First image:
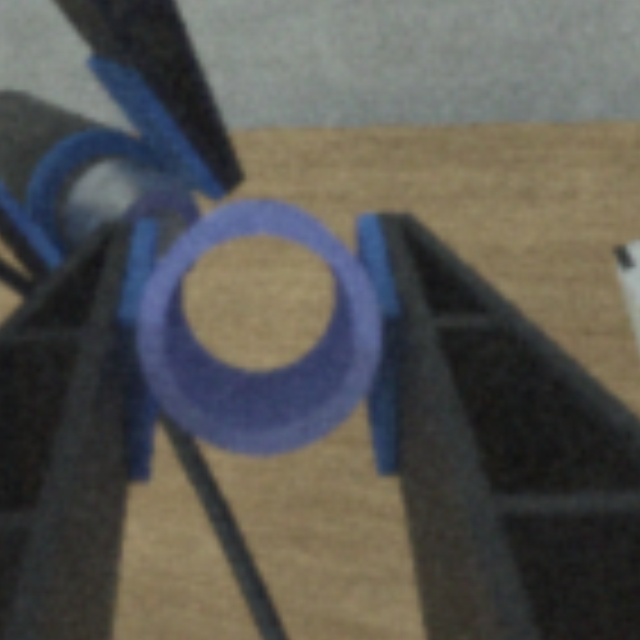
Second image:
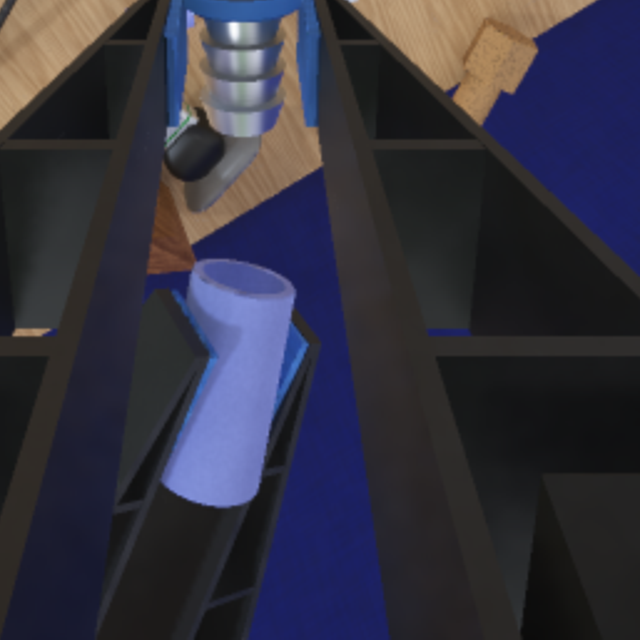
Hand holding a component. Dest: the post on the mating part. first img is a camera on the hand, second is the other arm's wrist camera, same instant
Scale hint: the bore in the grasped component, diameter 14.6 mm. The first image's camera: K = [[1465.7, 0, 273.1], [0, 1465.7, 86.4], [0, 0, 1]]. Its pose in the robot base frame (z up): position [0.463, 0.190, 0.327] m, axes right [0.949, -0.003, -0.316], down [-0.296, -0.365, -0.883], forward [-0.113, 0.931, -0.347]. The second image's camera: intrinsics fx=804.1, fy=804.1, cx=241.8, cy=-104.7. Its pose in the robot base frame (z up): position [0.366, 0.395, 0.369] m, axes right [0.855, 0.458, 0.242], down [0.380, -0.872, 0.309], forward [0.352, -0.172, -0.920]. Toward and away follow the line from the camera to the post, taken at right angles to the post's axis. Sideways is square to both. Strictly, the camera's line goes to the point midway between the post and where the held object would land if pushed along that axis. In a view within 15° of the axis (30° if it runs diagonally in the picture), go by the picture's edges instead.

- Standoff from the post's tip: 29.5 mm
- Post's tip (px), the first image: [160, 237]
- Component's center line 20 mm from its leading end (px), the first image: [259, 316]
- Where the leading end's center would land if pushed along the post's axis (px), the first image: [160, 237]
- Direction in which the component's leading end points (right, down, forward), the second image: [0.21, -0.97, 0.15]
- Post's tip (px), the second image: [243, 120]
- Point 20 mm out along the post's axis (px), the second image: [243, 228]
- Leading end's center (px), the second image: [244, 277]
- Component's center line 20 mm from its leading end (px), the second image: [219, 399]
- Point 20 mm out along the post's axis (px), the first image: [222, 273]
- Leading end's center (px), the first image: [258, 293]

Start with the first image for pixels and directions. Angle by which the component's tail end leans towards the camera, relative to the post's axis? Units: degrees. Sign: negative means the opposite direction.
23

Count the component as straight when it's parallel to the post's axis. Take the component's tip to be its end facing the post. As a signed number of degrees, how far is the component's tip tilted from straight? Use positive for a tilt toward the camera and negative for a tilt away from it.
-23°
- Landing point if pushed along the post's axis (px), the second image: [243, 120]

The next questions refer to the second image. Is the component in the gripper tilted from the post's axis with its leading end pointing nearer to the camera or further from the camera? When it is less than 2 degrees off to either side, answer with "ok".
Further

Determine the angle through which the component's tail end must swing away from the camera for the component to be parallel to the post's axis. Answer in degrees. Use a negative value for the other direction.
20
